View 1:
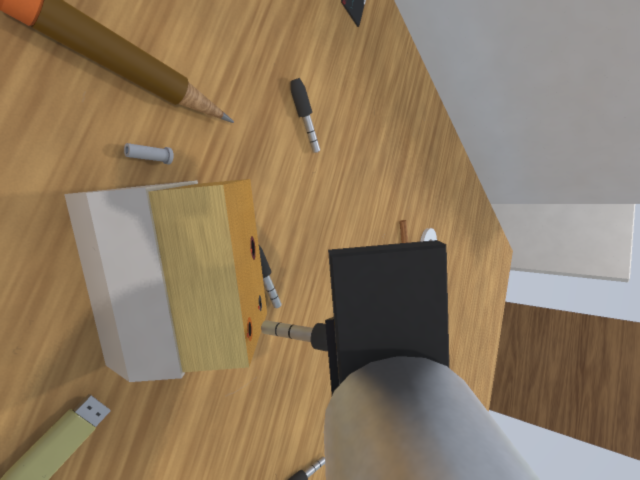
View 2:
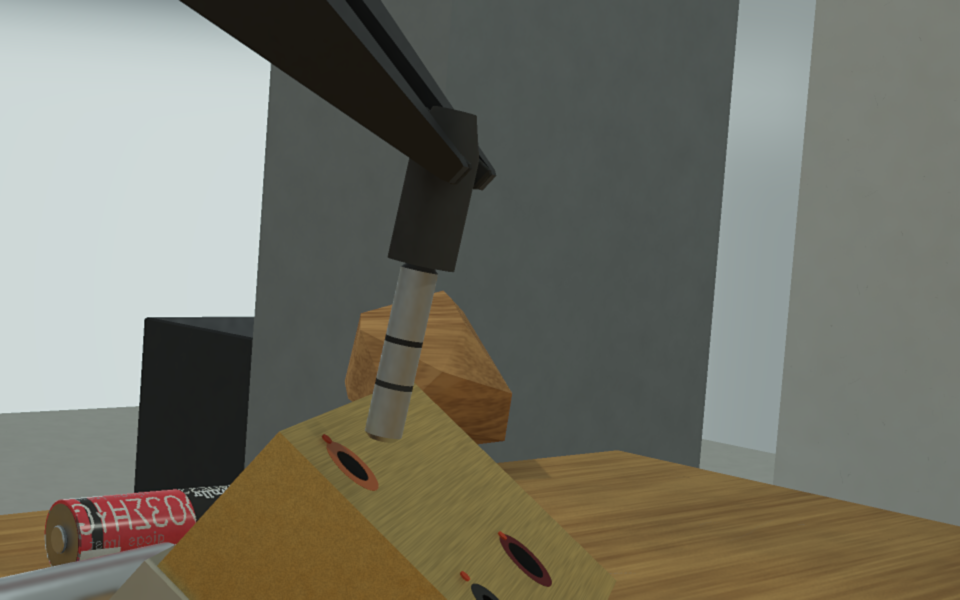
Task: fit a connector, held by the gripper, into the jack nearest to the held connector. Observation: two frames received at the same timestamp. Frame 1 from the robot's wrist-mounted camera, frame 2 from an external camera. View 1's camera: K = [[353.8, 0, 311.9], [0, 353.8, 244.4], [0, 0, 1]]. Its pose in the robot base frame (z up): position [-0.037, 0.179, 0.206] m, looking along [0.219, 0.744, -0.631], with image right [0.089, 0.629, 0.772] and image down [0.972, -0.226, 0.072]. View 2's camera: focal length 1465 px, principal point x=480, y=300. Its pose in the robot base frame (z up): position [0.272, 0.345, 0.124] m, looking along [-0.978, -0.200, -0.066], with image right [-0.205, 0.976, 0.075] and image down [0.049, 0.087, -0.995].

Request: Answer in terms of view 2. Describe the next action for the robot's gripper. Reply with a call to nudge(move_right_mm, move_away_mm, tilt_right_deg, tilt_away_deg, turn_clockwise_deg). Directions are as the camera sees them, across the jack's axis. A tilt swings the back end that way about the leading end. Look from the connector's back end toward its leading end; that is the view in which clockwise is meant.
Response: nudge(-0.6, -0.3, 30, -5, 0)
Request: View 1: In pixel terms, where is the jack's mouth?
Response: x=249, y=329
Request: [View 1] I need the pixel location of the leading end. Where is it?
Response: x=263, y=326
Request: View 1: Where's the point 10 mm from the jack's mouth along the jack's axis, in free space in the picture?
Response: x=270, y=327
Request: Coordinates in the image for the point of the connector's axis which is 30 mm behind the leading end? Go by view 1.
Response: x=317, y=335
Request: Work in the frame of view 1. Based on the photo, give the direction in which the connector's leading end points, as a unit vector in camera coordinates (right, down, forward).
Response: [-0.85, -0.01, 0.53]
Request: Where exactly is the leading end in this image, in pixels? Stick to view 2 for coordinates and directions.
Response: x=382, y=439
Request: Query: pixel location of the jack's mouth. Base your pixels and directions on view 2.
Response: x=352, y=466
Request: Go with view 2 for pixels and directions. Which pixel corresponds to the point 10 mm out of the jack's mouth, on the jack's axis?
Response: x=391, y=423
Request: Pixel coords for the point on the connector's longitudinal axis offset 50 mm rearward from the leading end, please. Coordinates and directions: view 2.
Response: x=446, y=146
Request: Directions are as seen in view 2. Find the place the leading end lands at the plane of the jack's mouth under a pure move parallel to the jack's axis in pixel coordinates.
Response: x=355, y=468
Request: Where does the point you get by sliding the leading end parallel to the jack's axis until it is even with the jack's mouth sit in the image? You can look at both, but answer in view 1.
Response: x=249, y=327
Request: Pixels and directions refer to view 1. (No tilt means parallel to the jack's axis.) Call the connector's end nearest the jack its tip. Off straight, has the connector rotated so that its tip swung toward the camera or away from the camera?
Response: Away from the camera
